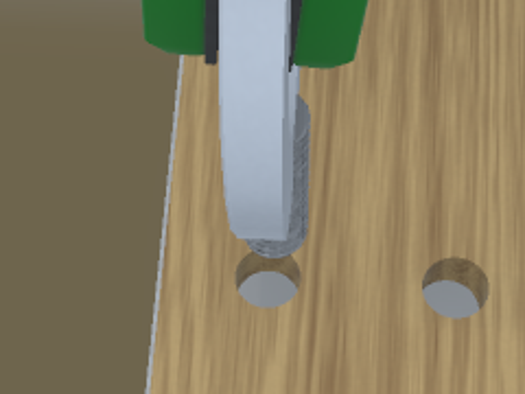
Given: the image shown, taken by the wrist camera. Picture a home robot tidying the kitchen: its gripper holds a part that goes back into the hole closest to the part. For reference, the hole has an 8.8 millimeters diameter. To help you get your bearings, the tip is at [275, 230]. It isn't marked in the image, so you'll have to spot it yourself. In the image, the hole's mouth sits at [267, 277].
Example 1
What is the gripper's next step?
Shift the part 0.9 mm to the left. Then slide it straight in.
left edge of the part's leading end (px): [243, 231]
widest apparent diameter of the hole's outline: 66 px
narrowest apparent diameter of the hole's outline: 60 px
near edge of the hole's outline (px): [267, 307]
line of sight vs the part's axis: 33°
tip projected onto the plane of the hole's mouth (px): [274, 278]
